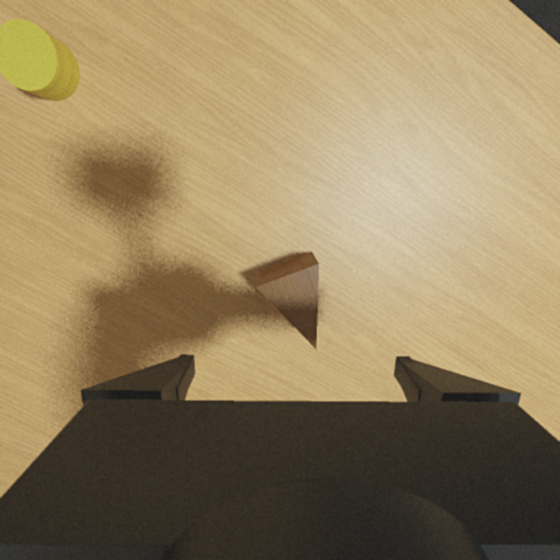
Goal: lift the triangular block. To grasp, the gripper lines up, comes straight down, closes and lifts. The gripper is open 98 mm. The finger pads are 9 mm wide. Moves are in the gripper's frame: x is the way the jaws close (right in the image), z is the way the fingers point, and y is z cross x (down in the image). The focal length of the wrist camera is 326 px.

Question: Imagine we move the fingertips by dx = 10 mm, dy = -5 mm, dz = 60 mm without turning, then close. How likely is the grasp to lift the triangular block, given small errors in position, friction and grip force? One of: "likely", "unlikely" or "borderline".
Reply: unlikely

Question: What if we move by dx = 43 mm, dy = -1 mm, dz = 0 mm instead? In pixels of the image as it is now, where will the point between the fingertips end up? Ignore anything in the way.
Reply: (381, 364)

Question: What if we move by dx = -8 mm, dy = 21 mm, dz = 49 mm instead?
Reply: (277, 355)

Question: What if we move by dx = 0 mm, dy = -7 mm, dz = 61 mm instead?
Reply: (290, 309)
